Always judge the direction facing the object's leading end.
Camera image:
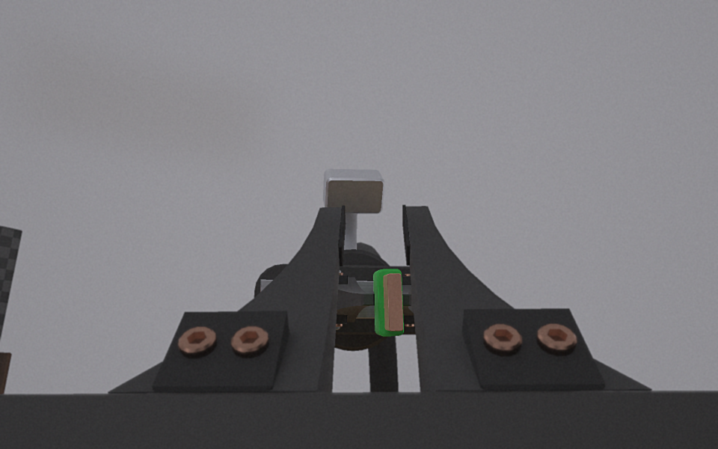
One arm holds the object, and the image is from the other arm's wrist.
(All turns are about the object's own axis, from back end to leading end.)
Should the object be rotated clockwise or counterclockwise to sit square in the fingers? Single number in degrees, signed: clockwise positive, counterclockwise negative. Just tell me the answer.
2
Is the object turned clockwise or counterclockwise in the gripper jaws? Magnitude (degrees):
2° counterclockwise
